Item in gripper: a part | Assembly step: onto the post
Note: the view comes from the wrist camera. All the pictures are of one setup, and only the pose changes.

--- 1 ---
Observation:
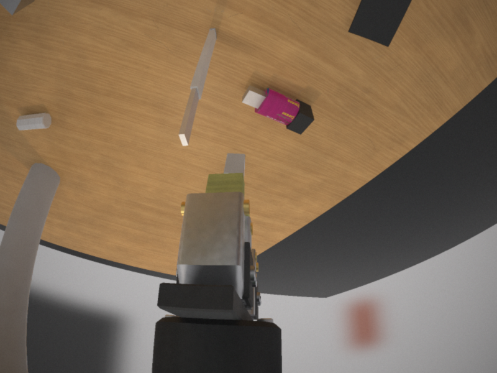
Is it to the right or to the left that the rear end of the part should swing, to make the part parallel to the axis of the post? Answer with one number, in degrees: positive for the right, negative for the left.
5
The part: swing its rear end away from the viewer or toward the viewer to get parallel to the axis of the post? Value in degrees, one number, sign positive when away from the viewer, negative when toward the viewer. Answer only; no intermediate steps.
16
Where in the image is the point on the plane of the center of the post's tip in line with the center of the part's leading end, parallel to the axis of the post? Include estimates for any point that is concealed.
[236, 154]

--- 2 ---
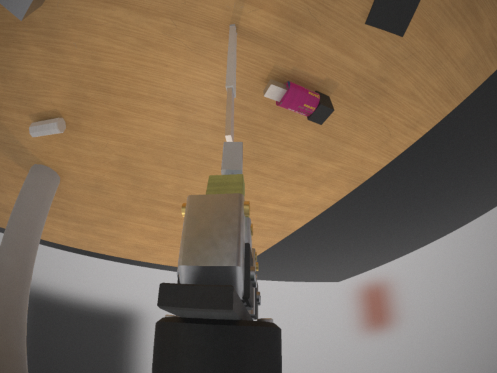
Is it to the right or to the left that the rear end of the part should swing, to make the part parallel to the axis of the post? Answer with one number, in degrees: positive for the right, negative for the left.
2
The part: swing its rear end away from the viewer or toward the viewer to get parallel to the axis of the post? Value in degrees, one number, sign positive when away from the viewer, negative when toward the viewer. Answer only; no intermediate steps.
2
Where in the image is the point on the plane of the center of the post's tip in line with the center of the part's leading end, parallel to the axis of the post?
[233, 138]

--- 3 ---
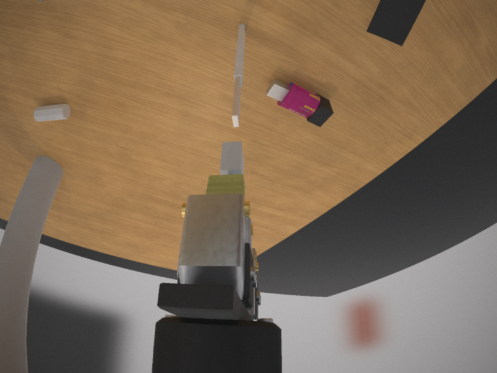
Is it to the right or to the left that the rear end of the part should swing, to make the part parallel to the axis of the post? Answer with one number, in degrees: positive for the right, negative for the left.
0
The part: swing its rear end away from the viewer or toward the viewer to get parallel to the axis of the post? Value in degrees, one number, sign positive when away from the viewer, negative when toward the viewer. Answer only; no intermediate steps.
0
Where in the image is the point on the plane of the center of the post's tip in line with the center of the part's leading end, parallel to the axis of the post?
[235, 121]

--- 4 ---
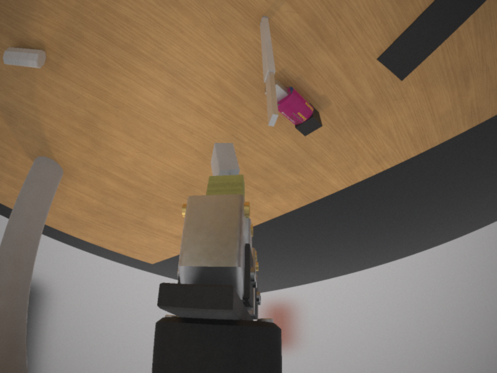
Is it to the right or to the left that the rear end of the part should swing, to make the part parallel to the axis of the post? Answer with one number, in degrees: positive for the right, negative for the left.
-13
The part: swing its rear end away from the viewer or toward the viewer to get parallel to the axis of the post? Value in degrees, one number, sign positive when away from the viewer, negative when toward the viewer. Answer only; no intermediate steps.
3
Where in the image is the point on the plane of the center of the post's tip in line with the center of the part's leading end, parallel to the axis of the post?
[223, 129]

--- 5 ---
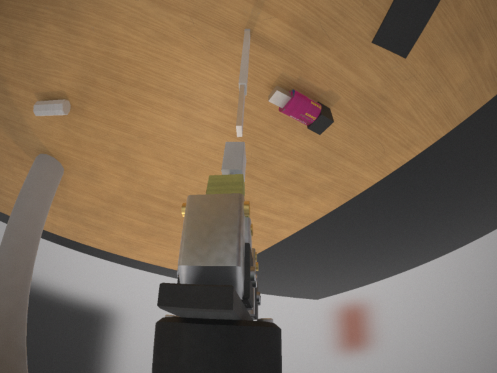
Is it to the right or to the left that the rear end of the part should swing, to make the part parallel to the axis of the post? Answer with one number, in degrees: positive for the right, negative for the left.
2
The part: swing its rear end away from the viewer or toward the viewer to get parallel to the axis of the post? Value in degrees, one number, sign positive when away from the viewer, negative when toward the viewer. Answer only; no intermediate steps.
0
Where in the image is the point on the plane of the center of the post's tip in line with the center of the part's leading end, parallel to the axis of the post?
[238, 125]

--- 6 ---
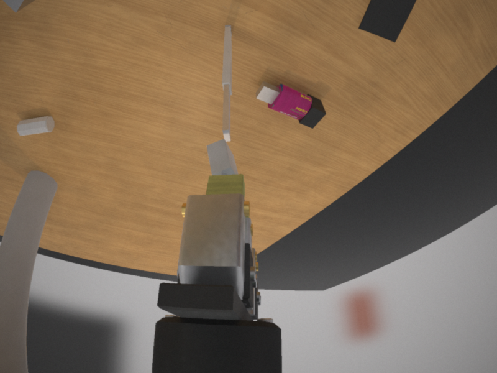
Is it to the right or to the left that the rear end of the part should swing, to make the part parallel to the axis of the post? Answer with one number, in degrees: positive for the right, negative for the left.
-10
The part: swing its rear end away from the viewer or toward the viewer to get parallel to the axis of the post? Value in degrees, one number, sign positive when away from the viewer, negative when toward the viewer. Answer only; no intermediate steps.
-1
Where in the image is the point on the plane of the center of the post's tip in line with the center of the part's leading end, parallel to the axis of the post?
[220, 137]

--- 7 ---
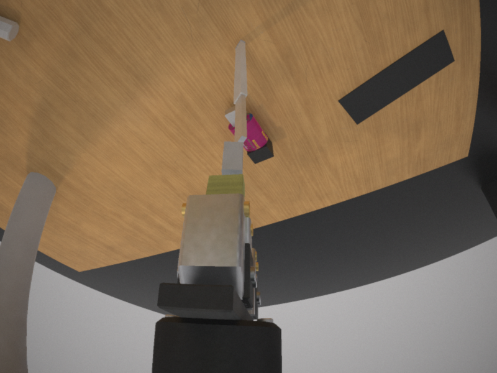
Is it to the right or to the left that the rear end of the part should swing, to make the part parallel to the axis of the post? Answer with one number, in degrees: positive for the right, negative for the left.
2
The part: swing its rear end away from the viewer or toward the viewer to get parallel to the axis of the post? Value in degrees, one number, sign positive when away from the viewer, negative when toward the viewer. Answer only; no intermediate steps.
-4
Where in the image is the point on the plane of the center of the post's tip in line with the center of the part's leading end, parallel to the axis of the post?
[233, 139]

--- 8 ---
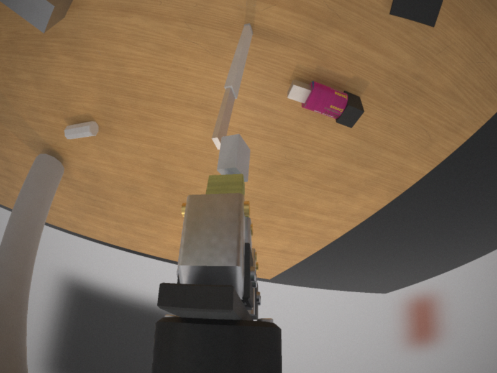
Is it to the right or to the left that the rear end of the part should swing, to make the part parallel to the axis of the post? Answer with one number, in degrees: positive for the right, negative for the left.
-4
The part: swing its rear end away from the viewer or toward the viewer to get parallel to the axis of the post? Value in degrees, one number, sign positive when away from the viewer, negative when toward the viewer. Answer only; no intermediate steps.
-9
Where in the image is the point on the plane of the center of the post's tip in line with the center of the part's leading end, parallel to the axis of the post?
[236, 141]
